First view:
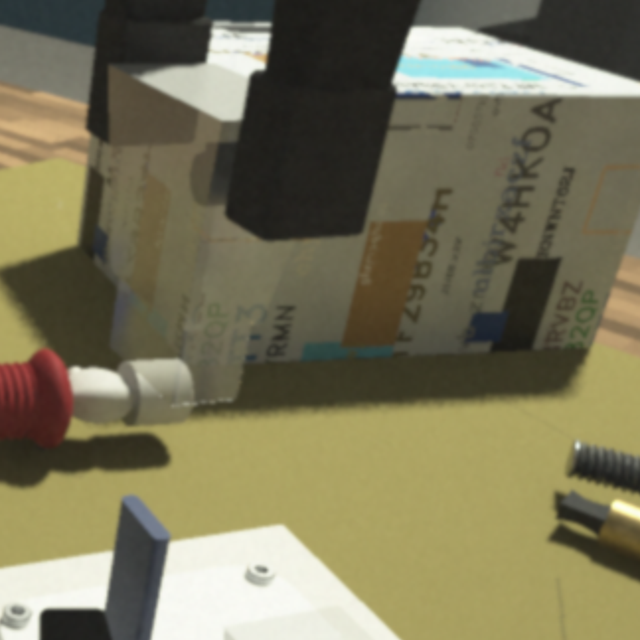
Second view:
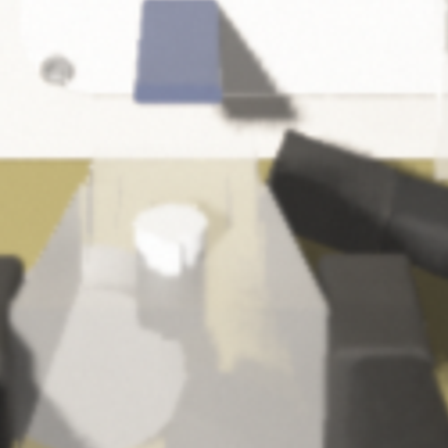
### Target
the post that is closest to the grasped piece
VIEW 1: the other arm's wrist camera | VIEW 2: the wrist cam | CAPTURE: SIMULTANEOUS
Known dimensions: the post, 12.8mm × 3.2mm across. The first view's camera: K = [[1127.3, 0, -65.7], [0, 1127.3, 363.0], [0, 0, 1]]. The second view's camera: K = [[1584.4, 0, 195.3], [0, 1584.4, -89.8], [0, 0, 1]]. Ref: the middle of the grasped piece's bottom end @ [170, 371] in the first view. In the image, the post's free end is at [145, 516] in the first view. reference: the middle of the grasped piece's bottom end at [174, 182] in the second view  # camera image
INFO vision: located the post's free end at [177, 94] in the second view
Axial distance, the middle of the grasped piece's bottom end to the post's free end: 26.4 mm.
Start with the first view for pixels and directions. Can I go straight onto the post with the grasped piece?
Yes. It's lined up and straight, so guide it straight on.
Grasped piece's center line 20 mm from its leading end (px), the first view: [191, 248]
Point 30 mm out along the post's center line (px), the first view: [174, 350]
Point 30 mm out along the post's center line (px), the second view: [174, 196]
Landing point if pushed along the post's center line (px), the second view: [177, 94]
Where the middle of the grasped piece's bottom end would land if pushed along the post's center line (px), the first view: [145, 516]
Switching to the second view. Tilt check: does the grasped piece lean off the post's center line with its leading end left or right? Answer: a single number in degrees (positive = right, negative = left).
0
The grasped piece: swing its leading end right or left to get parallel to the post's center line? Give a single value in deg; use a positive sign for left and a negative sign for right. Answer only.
0
